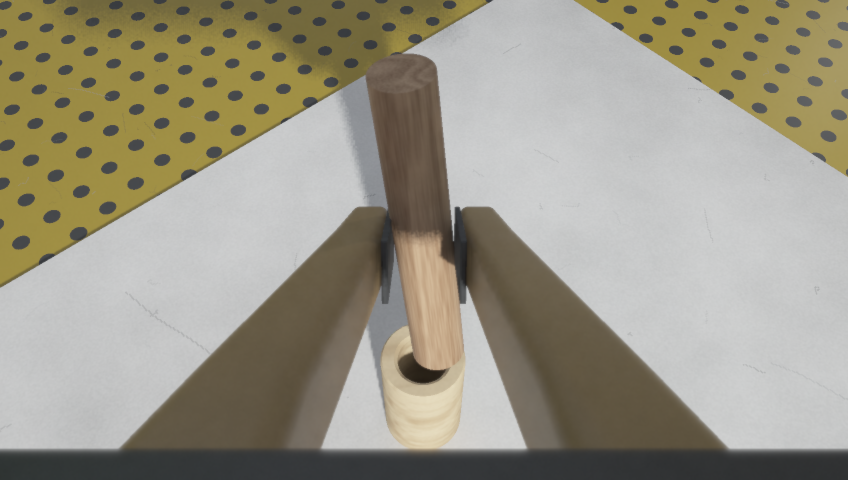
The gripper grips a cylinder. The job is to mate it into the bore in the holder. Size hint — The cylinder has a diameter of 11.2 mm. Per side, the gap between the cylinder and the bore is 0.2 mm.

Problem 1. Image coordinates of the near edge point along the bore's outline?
[422, 381]
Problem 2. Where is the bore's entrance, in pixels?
[422, 358]
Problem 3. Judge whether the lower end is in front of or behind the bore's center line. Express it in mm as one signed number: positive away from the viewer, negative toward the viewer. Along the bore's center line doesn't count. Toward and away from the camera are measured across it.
-1.3
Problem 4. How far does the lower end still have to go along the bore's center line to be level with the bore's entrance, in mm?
7.3 mm
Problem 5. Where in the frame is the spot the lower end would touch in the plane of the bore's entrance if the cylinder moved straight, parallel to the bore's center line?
[437, 364]
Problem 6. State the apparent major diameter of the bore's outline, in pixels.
51
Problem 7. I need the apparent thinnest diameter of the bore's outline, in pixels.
46
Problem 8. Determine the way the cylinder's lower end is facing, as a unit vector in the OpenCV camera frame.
[0.10, 0.71, 0.70]
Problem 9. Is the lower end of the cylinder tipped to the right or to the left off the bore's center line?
Right
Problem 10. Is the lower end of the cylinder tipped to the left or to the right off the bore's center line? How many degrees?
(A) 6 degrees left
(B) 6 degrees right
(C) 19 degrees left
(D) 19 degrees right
B
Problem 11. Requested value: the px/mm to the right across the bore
4.4
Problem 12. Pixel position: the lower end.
[438, 348]
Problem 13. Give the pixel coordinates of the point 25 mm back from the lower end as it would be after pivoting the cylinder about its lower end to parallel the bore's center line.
[440, 287]
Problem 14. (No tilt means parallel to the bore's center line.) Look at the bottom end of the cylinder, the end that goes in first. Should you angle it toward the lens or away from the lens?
away
